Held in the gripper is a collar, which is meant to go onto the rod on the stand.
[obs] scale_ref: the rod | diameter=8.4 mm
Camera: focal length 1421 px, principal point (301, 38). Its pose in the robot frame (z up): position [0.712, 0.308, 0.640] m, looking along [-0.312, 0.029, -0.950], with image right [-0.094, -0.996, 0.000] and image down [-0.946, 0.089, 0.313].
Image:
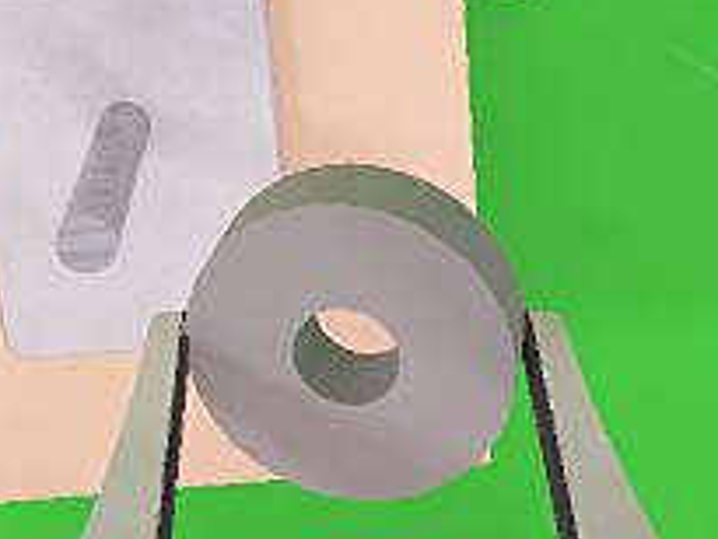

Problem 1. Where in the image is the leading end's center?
(364, 308)

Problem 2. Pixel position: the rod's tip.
(86, 245)

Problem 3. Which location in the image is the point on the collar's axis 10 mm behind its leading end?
(348, 351)

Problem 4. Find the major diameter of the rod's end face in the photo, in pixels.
64

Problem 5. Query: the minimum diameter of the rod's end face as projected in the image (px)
57

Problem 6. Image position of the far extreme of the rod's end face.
(84, 273)

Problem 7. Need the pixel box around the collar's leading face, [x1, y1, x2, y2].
[211, 163, 523, 444]

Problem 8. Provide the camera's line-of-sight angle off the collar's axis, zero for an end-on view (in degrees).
32

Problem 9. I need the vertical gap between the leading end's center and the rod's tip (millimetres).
14.1

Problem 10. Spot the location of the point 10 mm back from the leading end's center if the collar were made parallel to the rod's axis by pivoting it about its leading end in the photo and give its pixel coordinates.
(367, 351)

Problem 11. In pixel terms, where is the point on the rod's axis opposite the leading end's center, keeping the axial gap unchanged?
(69, 297)

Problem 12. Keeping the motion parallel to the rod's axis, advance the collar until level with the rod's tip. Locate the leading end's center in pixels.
(359, 255)

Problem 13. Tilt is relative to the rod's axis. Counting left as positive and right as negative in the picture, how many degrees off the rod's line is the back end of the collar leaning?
13°

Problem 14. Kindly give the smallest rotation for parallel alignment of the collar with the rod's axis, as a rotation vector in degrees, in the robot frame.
[13, 0, 0]

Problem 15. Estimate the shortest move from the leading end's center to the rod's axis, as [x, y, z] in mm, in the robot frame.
[4.9, 35.6, 0.0]

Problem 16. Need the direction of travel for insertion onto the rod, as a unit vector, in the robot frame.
[0.00, 0.00, -1.00]

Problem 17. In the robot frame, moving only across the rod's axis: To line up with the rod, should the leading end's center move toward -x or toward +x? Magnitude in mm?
4.9 mm +x

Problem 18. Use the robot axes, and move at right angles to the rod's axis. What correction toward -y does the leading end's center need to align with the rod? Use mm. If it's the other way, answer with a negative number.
-35.6
